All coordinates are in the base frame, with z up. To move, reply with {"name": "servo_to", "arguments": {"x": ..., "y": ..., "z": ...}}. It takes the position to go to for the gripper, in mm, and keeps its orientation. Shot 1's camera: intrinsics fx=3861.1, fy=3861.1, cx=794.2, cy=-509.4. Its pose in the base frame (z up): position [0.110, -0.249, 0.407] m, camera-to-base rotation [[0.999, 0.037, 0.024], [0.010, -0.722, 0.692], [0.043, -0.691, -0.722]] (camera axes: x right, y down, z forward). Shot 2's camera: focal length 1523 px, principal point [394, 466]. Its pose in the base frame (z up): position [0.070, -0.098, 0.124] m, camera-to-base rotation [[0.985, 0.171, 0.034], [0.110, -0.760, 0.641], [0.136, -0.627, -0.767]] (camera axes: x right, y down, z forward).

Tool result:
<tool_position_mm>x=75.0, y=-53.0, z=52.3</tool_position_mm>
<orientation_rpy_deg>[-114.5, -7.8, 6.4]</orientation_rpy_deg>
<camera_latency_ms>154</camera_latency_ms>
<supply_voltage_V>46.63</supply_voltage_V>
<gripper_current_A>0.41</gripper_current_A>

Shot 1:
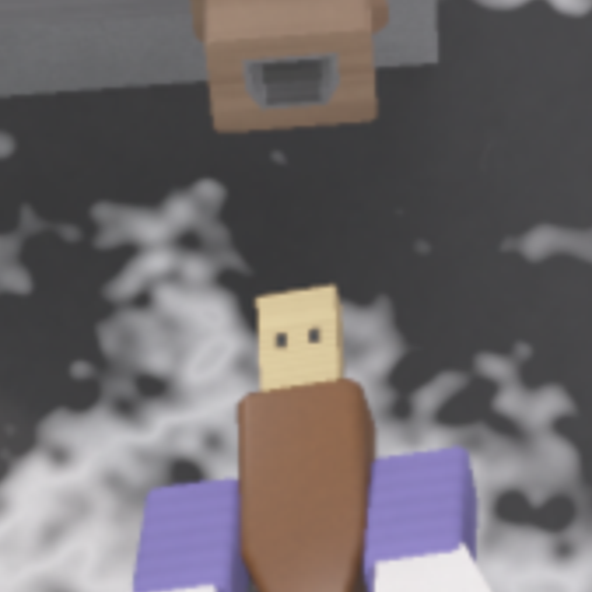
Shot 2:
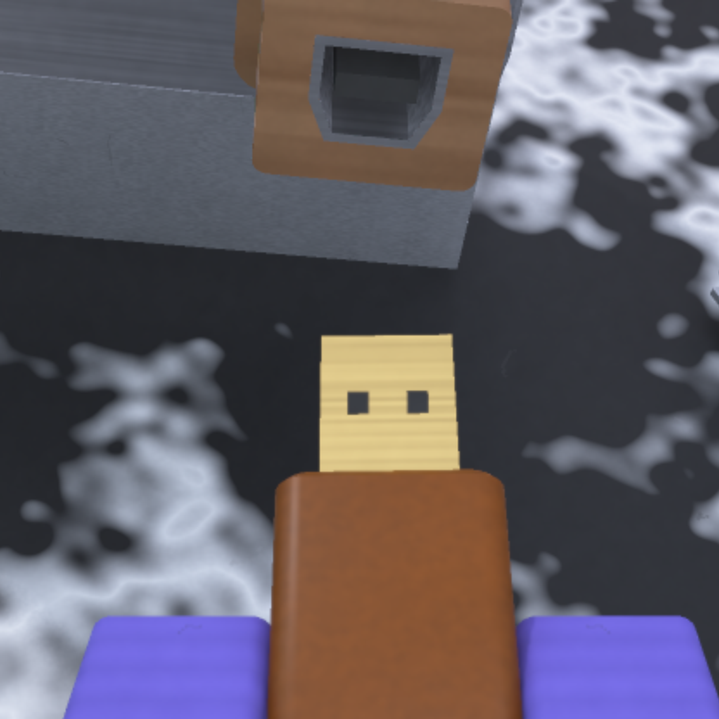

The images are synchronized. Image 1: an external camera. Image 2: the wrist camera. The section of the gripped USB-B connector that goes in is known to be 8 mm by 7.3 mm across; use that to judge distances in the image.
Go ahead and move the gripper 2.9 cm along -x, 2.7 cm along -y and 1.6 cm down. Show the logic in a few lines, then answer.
Now at x=75.0, y=-53.0, z=52.3
Move by x=-29.0, y=-27.0, z=-16.0
x: 75.0 - 29.0 = 46.0
y: -53.0 - 27.0 = -80.0
z: 52.3 - 16.0 = 36.3
=> {"name": "servo_to", "arguments": {"x": 46.0, "y": -80.0, "z": 36.3}}
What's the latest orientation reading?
[-114.5, -7.8, 6.4]
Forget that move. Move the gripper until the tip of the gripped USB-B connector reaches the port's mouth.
{"name": "servo_to", "arguments": {"x": 71.0, "y": -24.0, "z": 51.6}}
